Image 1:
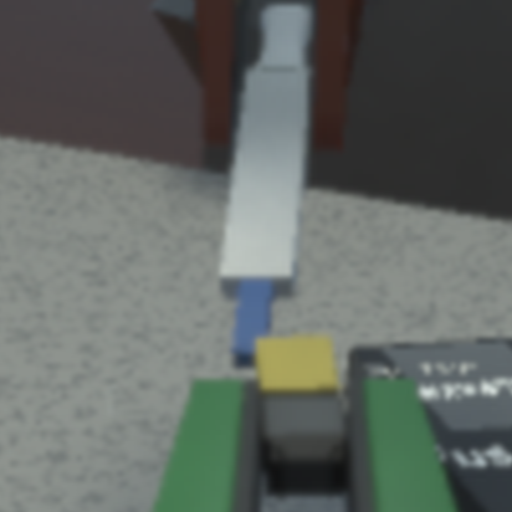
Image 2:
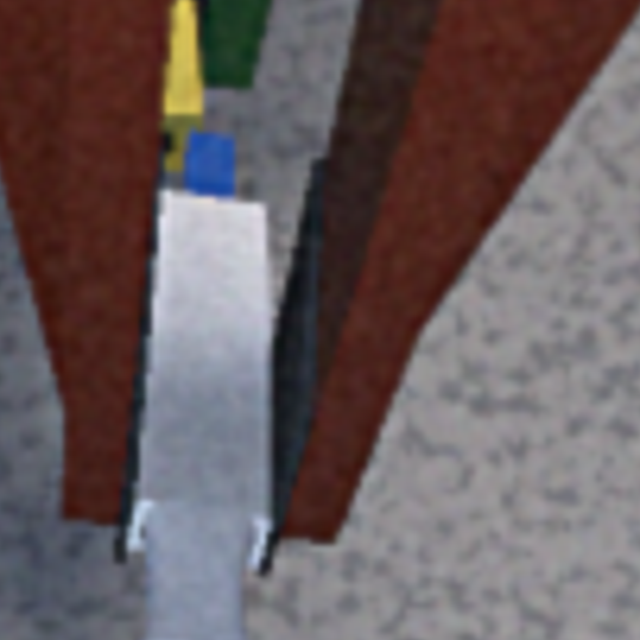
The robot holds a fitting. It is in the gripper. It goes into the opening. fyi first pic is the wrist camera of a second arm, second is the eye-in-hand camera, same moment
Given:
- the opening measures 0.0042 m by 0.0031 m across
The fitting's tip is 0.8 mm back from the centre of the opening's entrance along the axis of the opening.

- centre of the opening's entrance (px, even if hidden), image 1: (292, 364)
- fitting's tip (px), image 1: (248, 359)
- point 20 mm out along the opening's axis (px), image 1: (283, 288)
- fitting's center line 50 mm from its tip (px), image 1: (280, 83)
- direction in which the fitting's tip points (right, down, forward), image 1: [-0.06, 0.75, -0.66]
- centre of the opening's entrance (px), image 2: (147, 142)
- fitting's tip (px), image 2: (209, 147)
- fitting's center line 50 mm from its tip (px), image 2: (198, 527)
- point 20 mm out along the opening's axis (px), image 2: (163, 339)
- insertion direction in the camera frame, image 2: [-0.02, -0.85, 0.53]
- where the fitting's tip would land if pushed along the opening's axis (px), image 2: (209, 140)
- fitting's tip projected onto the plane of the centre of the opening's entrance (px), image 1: (249, 362)
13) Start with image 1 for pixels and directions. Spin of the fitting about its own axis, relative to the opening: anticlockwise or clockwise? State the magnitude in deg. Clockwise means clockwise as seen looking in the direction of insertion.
Unclear from this view: somewhere between 27 degrees clockwise and 14 degrees anticlockwise. A closer look or another angle would help.
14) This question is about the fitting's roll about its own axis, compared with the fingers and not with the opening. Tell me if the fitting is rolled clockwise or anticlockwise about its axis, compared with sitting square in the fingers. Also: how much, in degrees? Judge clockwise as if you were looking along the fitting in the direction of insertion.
Can't tell exactly from this view: somewhere between 31 degrees clockwise and 10 degrees anticlockwise. I'd look again from closer, or from another side.
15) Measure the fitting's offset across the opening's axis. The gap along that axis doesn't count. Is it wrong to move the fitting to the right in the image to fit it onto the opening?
No
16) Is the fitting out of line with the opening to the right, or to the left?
left
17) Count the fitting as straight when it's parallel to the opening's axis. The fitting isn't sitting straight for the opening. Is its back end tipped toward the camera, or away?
Toward
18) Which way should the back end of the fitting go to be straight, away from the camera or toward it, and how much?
Away from the camera, 18 degrees.
